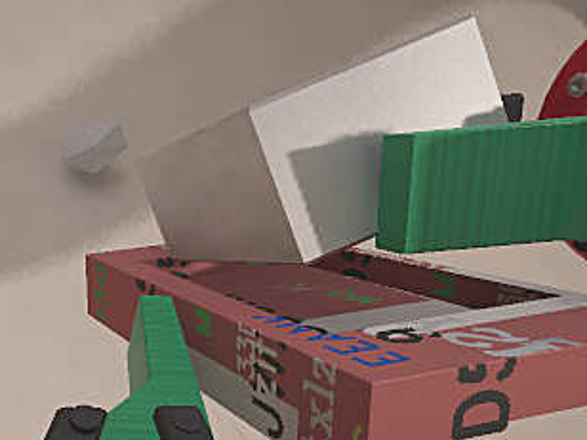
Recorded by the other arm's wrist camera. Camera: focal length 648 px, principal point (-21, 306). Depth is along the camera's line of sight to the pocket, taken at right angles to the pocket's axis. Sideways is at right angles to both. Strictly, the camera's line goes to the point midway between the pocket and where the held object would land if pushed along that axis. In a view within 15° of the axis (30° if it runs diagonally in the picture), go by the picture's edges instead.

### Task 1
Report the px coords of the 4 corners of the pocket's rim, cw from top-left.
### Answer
(138, 261), (297, 240), (563, 295), (325, 334)
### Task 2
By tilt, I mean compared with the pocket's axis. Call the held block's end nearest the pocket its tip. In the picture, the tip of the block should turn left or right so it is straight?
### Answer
left
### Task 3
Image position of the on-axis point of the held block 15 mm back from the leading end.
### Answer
(282, 153)
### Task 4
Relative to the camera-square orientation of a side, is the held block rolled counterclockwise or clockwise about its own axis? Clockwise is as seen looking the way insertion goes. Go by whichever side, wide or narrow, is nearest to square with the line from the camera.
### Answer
Counterclockwise
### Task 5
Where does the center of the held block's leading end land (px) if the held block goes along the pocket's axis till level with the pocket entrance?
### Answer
(307, 278)
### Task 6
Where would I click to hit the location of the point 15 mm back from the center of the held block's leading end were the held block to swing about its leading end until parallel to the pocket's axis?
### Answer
(313, 146)
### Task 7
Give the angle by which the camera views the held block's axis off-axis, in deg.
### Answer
80.6
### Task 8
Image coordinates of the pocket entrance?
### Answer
(307, 275)
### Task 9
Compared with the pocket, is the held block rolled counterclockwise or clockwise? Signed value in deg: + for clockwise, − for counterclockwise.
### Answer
6.1
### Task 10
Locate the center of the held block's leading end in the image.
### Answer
(310, 228)
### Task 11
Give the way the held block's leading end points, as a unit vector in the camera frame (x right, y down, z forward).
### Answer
[0.39, 0.92, 0.10]
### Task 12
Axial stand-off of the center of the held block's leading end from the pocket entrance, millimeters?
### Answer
10 mm
